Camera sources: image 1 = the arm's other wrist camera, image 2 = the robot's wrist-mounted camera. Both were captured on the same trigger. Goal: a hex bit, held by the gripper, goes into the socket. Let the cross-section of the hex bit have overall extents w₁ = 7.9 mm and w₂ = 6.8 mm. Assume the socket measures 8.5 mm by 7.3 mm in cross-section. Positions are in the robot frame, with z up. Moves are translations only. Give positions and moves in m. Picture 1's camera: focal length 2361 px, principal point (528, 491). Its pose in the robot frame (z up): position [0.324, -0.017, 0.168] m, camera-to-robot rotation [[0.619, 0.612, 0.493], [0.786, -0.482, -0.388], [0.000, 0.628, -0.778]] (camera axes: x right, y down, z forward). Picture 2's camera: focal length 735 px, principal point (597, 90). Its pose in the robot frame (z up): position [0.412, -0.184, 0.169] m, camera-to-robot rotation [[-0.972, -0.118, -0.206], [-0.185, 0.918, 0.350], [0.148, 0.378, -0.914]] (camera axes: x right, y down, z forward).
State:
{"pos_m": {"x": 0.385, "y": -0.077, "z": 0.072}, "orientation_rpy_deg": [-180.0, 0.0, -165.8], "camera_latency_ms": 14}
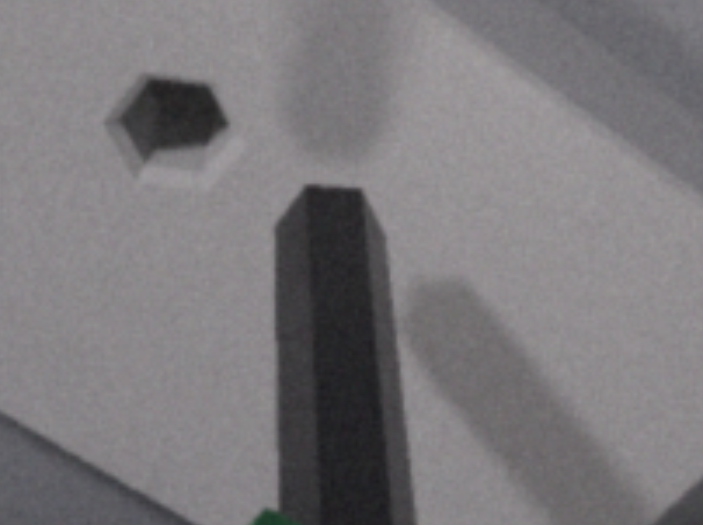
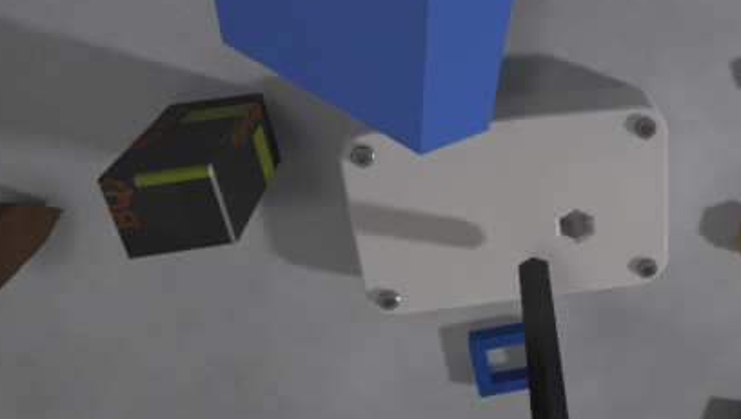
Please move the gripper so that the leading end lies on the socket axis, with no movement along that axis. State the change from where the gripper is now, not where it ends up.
{"x": -0.010, "y": -0.007, "z": 0.000}
